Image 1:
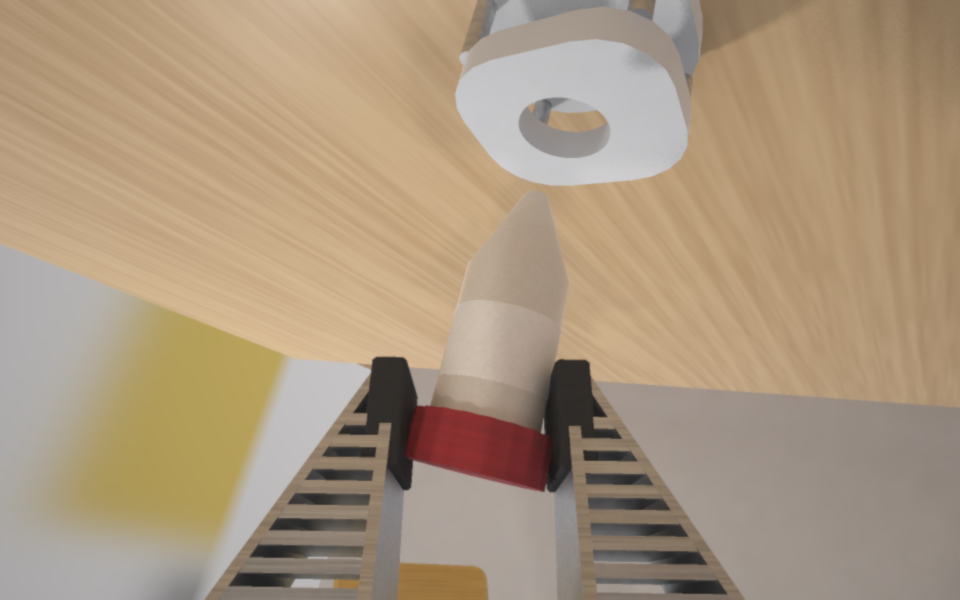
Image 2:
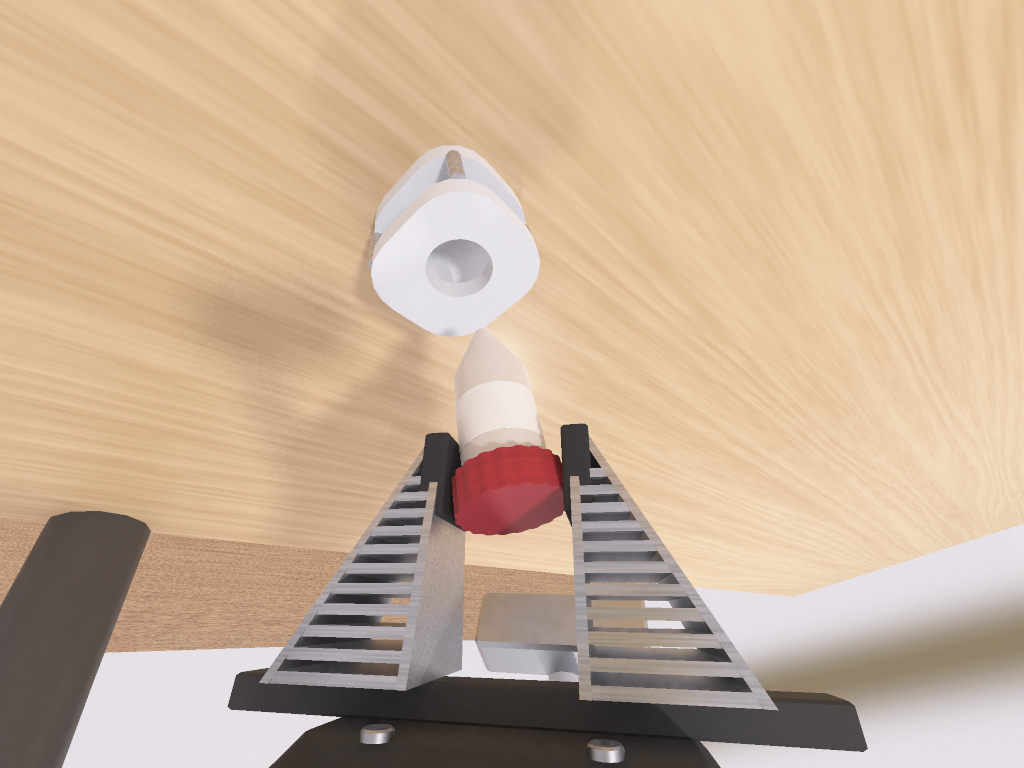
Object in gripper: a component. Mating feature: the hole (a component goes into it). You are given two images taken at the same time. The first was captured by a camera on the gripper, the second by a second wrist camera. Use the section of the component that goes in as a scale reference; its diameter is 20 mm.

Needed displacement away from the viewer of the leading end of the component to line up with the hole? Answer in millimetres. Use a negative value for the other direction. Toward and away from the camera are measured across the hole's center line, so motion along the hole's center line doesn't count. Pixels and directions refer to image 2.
-7.3
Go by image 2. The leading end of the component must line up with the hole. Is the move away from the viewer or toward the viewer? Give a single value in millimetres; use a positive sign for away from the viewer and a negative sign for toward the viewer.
-7.3
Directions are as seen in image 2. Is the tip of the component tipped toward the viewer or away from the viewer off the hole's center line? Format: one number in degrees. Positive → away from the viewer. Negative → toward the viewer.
0.0
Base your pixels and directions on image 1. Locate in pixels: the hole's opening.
(563, 130)
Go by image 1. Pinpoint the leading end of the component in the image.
(536, 197)
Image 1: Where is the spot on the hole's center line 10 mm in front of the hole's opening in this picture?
(555, 166)
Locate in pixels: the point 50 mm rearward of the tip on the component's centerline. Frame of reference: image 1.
(479, 444)
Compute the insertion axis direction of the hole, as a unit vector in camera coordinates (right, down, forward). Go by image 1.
[0.23, -0.92, 0.32]
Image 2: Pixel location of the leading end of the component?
(482, 334)
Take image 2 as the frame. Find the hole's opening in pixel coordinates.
(459, 269)
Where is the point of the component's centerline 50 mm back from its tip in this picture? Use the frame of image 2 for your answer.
(510, 489)
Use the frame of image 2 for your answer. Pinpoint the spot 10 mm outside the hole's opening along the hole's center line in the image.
(462, 289)
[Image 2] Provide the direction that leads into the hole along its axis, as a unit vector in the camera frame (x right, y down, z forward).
[-0.17, -0.75, 0.64]
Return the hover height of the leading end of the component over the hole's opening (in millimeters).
23.2 mm
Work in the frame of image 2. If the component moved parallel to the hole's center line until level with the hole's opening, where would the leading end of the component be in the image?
(473, 286)
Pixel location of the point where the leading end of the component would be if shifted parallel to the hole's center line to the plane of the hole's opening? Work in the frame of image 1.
(557, 105)
